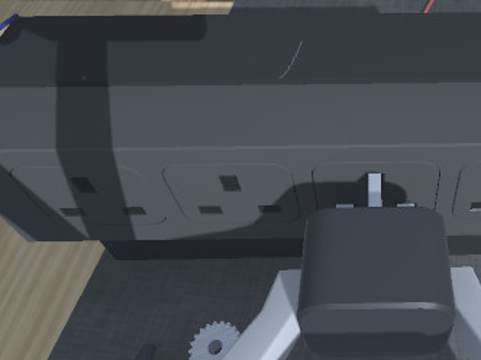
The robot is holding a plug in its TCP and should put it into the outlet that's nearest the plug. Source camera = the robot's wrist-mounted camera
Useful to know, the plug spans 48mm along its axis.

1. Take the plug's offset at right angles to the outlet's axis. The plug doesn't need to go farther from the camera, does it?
Yes, it does.

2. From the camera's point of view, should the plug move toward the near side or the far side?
Toward the far side.

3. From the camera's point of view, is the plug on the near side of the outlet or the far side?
The near side.
